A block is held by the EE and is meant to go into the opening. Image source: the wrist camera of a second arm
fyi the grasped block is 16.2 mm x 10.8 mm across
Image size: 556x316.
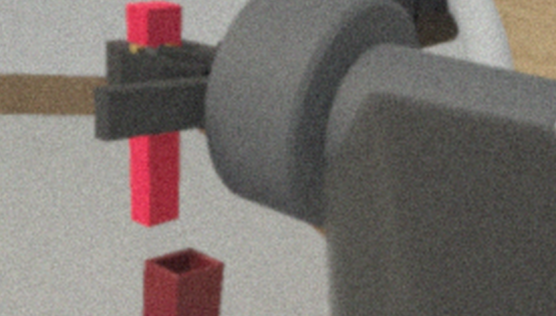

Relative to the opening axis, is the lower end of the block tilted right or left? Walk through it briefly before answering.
Lower end at (155, 219)
50 mm back along its center line: (154, 84)
If it were straight, that would be at (159, 83)
The difference has a component of 5.2 px left
At about 2.77 px/mm, that's 5.2 / 2.77 = 1.9 mm
Its upper end leans asin(1.9 / 50) = 2° that way, so its lower end points right
Answer: Right
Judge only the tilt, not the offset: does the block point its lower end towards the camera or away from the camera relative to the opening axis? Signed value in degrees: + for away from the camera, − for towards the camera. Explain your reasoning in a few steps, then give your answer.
If it were straight, the block would be seen about 71° from end-on
It's seen about 70° from end-on
Its upper end leans 71 - 70 = 1° towards the camera, so its lower end points away from the camera
Answer: 1
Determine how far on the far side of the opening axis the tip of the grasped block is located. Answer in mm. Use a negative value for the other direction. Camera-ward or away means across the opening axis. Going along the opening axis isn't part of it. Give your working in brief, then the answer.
Lower end at (155, 219), opening at (184, 261)
Gap along the axis ≈ 11.7 mm
Pushed straight in, it lands at (154, 248)
Its miss has a component of 11.1 px away from the camera
Scale that way ≈ 0.92 px/mm
Offset = 11.1 / 0.92 = 12.1 mm
Answer: 12.1
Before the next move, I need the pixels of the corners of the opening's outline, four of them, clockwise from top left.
(151, 260), (190, 249), (217, 262), (178, 273)
